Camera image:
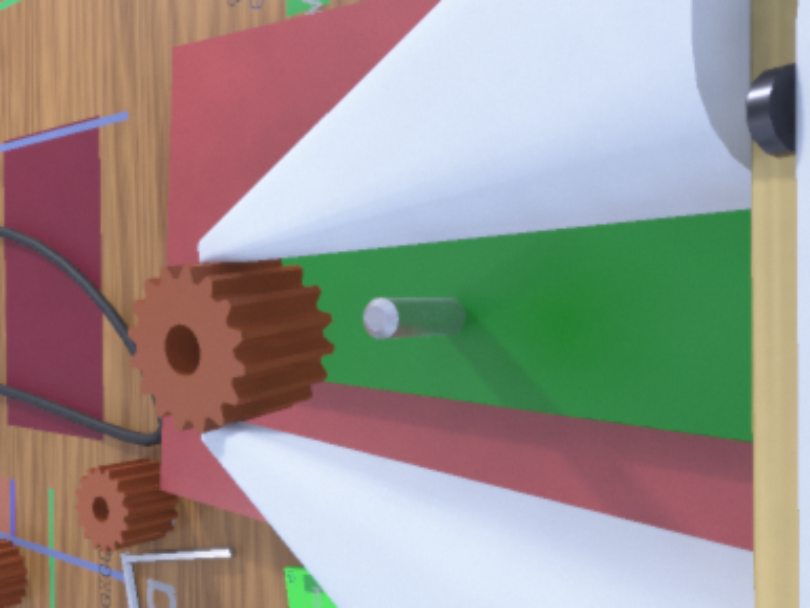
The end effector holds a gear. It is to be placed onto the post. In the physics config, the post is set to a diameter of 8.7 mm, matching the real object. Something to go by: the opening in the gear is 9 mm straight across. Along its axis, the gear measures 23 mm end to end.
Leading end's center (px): [272, 331]
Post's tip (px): [375, 318]
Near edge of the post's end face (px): [386, 318]
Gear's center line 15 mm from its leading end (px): [216, 343]
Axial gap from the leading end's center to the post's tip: 30 mm
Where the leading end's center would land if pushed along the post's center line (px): [363, 327]
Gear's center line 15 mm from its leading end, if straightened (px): [217, 334]
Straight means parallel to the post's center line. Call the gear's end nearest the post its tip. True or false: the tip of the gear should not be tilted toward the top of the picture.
True
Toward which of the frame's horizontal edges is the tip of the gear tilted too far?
Toward the top edge
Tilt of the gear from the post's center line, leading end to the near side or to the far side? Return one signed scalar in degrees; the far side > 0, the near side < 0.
-1
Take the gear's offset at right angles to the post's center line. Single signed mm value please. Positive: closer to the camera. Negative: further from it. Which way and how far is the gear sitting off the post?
-3
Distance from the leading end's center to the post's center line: 4 mm
